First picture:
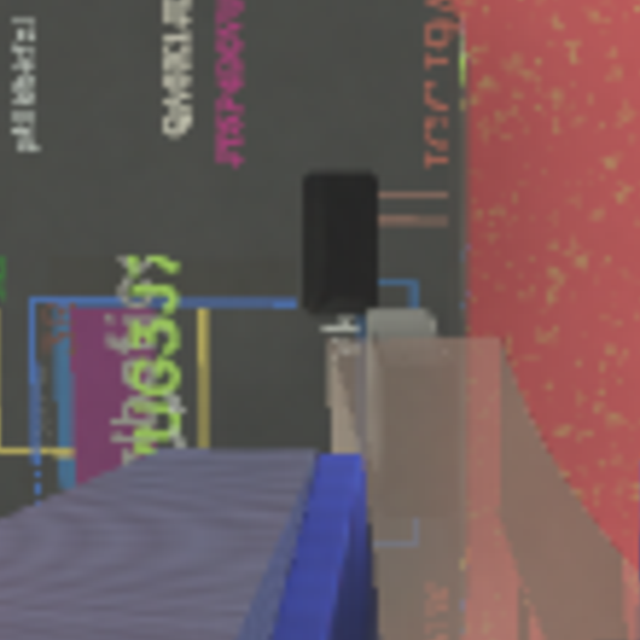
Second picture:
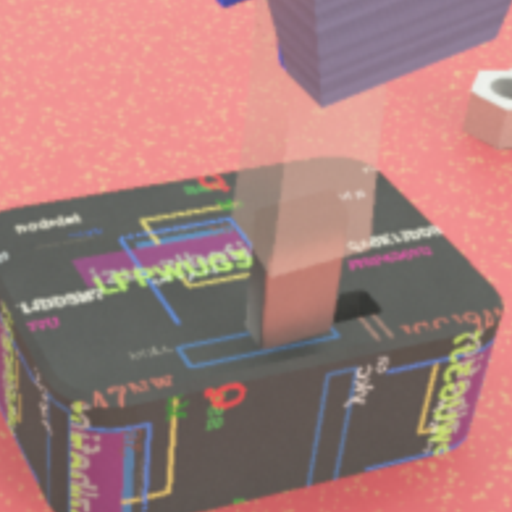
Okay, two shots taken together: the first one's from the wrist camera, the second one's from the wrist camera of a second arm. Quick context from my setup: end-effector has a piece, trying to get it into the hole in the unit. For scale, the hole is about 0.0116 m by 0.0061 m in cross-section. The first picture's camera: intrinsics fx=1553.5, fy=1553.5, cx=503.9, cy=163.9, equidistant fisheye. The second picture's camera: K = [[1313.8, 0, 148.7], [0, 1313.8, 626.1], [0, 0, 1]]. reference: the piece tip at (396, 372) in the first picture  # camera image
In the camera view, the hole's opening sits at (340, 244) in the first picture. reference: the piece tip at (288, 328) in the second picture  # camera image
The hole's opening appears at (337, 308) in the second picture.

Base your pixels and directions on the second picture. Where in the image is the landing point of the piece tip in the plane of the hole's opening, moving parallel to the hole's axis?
(286, 340)
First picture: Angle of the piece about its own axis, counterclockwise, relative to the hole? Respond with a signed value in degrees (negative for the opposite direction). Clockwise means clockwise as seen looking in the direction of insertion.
0
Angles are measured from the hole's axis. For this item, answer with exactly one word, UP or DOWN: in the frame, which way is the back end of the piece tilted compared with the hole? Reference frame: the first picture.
DOWN
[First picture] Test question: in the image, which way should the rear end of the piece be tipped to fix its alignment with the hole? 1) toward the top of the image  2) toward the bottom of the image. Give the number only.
1
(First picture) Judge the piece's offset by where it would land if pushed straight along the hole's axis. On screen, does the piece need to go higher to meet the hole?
Yes
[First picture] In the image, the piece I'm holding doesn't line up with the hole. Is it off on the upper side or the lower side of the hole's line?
lower
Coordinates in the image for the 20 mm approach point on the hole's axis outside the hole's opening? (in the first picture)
(308, 262)
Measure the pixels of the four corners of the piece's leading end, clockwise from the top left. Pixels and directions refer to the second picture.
(246, 326), (315, 306), (330, 330), (261, 351)
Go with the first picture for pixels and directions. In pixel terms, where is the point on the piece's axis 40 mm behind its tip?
(455, 555)
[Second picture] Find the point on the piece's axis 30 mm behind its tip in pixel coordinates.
(311, 134)
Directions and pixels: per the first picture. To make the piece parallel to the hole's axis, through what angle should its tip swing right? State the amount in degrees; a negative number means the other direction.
8
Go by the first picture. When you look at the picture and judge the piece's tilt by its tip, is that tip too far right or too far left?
The tip is too far left.
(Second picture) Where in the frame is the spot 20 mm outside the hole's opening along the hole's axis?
(361, 172)
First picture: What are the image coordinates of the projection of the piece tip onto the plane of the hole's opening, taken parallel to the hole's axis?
(398, 369)
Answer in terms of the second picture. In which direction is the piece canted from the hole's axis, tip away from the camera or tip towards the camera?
Away
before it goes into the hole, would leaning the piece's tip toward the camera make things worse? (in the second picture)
no
